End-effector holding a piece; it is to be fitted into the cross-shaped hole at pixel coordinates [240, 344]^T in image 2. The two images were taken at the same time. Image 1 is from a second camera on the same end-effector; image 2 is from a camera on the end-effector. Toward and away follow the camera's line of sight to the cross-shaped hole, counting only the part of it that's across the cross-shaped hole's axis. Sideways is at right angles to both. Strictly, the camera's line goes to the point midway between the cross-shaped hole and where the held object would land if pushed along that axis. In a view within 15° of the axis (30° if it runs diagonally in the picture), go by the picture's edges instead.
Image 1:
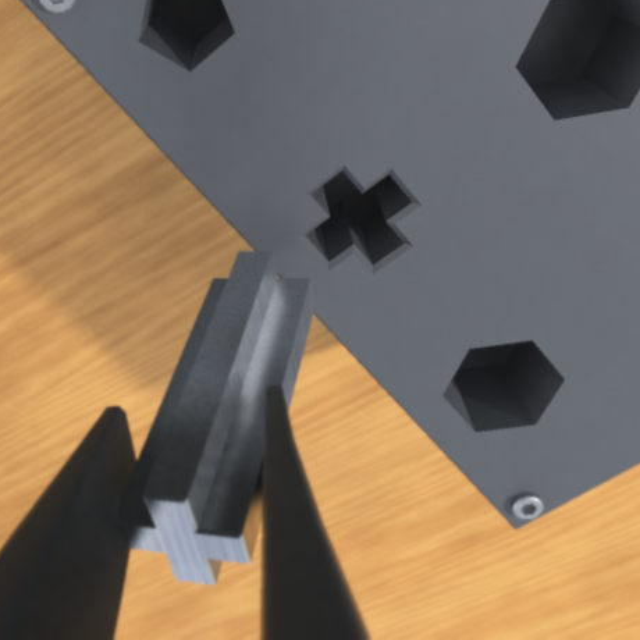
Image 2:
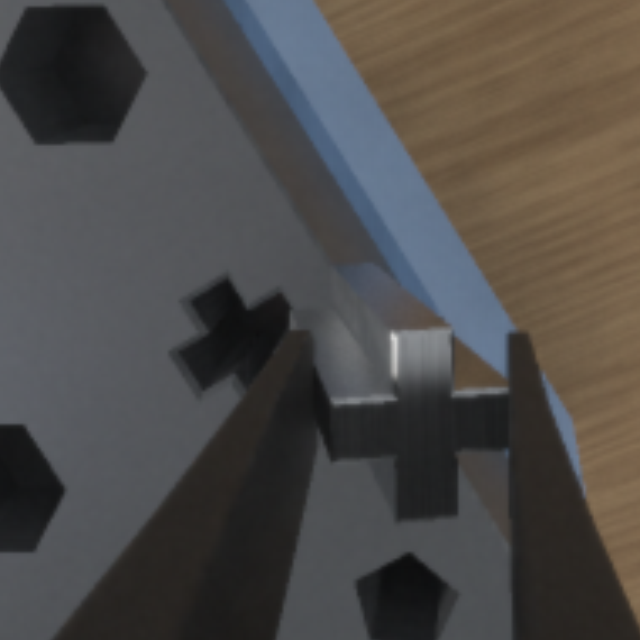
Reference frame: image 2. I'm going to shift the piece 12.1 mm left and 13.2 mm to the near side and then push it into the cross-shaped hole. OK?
Not yet. That move goes the wrong way. Tilt the piece's rear end 9° left and 15° to the far side, pivoting on its leading end. Twist it 31° counterclockwise, as seen from its rear end. Shift the piece 12.1 mm left and 13.2 mm to the far side. Then push it straight in.
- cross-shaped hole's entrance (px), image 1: (358, 221)
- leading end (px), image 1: (264, 289)
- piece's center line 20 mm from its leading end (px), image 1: (235, 377)
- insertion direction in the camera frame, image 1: [0.05, -0.42, 0.91]
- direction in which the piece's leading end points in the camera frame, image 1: [0.27, -0.56, 0.78]
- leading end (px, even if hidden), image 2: (353, 326)
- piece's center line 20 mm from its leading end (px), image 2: (377, 359)
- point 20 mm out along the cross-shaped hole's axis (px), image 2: (201, 401)
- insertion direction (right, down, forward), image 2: [0.08, -0.12, 0.99]
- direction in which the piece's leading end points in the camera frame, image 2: [-0.18, 0.03, 0.98]
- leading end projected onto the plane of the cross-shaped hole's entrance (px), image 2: (361, 306)
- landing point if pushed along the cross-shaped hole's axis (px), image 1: (262, 265)
